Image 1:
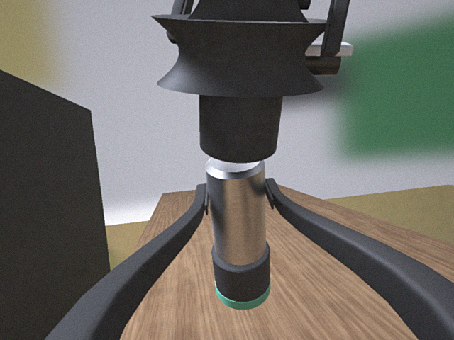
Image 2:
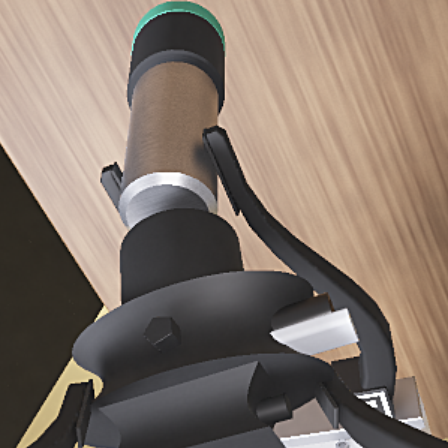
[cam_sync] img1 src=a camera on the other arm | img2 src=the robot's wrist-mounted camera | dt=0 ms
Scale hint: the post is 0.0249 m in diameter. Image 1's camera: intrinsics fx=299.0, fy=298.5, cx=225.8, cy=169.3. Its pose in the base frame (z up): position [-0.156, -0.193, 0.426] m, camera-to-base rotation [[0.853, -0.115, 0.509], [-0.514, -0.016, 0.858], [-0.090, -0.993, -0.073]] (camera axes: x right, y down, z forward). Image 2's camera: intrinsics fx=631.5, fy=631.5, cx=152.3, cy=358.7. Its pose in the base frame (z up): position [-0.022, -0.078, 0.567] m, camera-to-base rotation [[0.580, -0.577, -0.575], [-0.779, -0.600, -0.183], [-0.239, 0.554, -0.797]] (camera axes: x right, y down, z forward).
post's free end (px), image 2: (167, 217)
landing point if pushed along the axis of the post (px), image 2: (180, 227)
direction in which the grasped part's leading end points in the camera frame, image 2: [-0.05, -0.83, 0.55]
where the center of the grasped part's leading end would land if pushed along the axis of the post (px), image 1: (239, 164)
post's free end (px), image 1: (234, 159)
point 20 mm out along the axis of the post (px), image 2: (163, 278)
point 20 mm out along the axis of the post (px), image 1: (231, 113)
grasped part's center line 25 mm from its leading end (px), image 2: (187, 334)
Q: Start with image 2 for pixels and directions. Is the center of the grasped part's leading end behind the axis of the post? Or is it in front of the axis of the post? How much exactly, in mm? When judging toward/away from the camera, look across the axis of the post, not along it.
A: 3.3 mm behind
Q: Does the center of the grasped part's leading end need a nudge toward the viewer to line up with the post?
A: yes
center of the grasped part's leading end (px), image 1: (238, 145)
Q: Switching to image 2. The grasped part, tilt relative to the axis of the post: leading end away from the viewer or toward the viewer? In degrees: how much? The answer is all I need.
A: 0°
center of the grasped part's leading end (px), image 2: (179, 252)
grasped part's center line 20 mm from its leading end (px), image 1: (240, 93)
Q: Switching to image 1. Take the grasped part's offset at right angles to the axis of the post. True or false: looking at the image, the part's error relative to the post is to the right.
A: True
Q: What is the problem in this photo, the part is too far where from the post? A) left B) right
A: B
